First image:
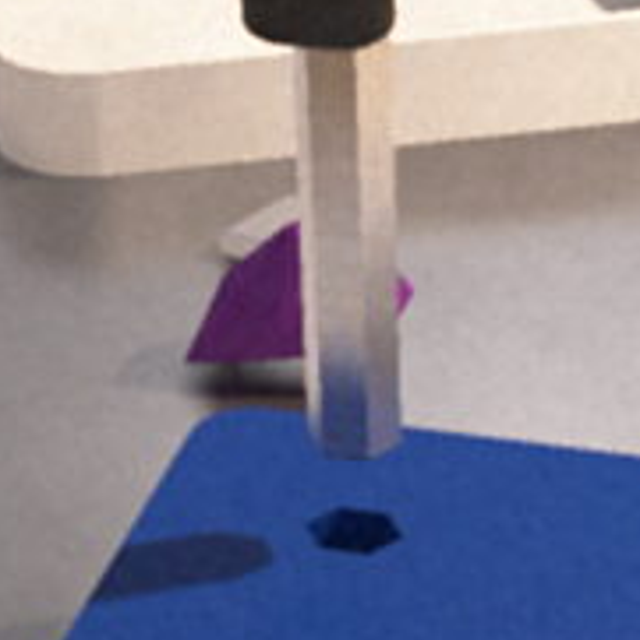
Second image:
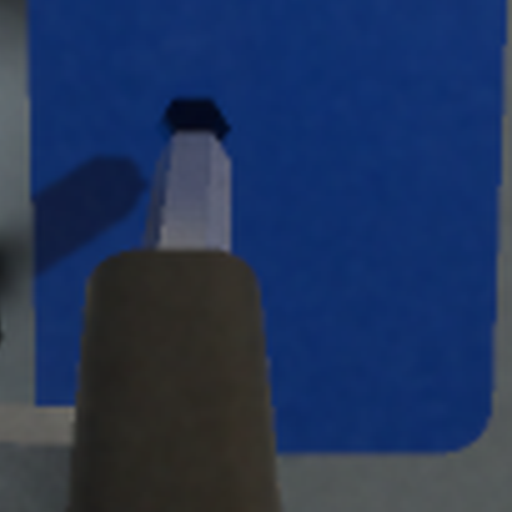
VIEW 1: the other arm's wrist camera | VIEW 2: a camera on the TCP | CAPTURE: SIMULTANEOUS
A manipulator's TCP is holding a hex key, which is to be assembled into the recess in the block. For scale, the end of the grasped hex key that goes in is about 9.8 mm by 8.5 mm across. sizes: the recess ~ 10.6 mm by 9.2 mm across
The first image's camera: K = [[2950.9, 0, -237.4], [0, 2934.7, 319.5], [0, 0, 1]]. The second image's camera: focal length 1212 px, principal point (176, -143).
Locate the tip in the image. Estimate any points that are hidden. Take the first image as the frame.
(354, 443)
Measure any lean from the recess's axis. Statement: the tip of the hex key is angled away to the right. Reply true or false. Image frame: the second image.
true
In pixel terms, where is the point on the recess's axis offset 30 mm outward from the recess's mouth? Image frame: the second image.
(194, 224)
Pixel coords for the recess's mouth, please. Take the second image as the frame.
(192, 128)
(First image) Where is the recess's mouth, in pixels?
(353, 530)
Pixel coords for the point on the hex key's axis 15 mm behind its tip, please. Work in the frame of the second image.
(189, 211)
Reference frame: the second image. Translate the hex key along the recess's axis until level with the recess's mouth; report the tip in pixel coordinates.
(193, 130)
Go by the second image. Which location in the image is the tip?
(193, 161)
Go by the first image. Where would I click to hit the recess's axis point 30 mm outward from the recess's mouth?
(357, 278)
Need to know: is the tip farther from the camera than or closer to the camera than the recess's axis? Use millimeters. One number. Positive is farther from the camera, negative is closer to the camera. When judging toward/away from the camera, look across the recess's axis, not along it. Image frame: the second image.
0.3
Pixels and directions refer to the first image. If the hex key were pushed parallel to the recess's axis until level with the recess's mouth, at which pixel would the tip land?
(353, 532)
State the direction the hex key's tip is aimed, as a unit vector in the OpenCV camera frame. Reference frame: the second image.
[0.05, -0.15, 0.99]
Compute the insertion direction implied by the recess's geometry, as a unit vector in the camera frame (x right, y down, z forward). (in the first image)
[0.07, 0.90, 0.44]
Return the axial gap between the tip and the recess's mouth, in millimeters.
10.8
